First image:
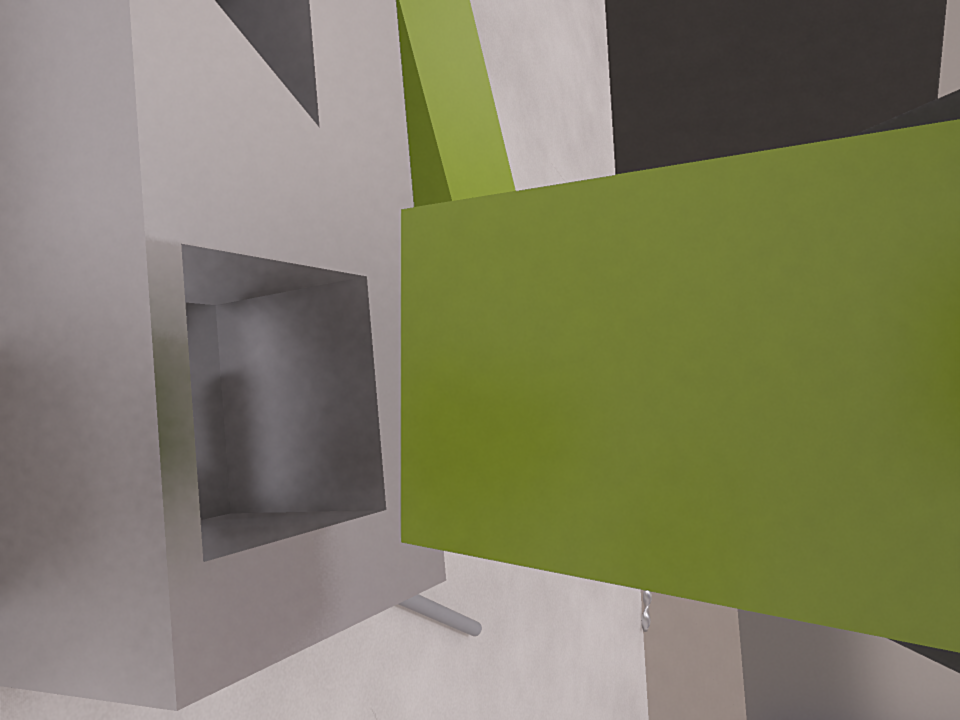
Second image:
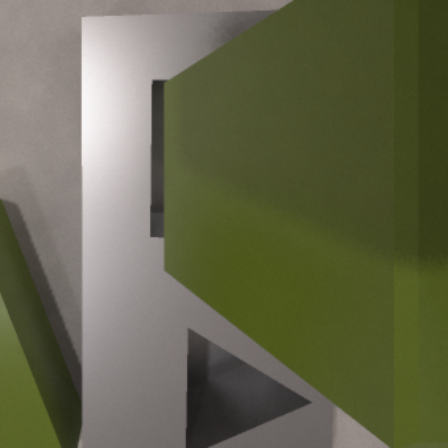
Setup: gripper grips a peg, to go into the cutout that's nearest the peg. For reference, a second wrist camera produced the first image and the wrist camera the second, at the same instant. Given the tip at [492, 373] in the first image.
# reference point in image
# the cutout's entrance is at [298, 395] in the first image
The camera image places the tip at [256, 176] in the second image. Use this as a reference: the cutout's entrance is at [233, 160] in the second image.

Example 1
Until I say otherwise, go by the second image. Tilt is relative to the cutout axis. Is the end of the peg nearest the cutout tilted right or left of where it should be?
left
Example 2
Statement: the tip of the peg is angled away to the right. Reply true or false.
false
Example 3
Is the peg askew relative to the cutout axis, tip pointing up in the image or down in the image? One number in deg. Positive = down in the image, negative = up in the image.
6
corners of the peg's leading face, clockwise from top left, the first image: [400, 221], [562, 254], [562, 489], [400, 529]
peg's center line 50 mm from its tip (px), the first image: [871, 378]
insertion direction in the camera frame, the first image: [-0.88, 0.11, 0.46]
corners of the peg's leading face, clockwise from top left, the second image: [168, 89], [344, 88], [344, 264], [168, 264]
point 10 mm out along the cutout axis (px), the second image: [238, 163]
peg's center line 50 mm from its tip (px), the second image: [385, 182]
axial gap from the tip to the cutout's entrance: 36.3 mm
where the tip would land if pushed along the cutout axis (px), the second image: [233, 160]
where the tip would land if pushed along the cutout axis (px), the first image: [298, 394]
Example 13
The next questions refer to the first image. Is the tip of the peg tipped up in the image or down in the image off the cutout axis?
up
